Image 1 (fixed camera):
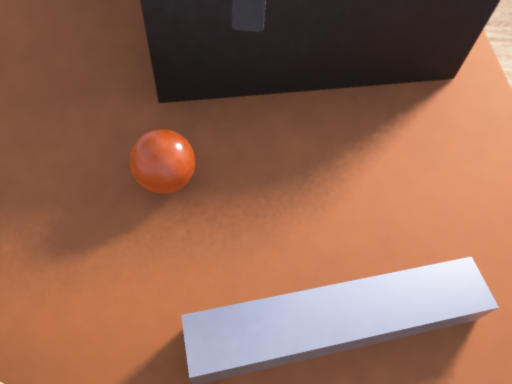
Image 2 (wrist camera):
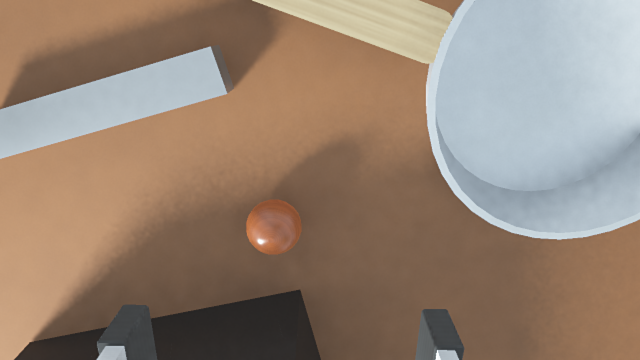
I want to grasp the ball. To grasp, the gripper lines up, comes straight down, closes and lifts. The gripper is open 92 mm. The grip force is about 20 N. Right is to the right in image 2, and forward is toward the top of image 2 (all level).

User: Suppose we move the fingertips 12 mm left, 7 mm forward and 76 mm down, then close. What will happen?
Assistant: It slips out of the fingers as they lift.

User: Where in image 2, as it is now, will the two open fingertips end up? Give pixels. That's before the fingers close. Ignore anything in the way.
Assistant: (184, 219) and (362, 222)
